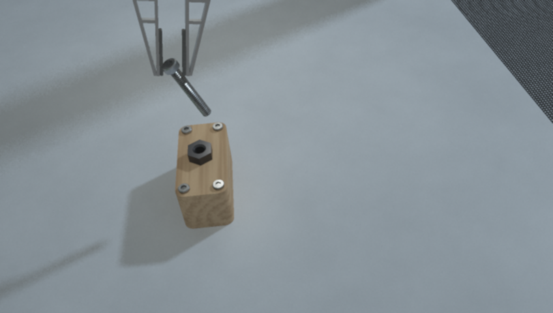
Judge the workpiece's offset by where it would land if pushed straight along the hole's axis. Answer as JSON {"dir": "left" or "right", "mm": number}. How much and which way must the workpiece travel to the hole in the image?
{"dir": "left", "mm": 9}
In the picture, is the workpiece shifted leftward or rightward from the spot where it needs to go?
It's shifted rightward.
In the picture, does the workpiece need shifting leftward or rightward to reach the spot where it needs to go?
It needs shifting leftward.
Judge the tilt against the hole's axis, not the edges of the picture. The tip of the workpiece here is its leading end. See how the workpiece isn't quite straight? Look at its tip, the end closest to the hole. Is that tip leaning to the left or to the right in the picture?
Right
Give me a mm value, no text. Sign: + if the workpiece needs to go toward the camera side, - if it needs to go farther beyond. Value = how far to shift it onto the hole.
5
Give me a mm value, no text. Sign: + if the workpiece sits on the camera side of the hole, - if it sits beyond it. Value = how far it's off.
-5
